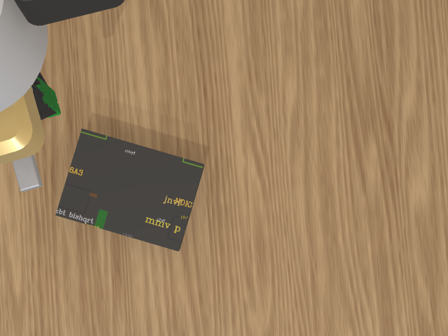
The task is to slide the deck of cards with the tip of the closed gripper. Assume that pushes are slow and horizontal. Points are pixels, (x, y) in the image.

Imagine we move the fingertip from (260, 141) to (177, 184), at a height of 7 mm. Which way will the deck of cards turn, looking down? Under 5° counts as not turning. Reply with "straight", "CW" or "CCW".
straight
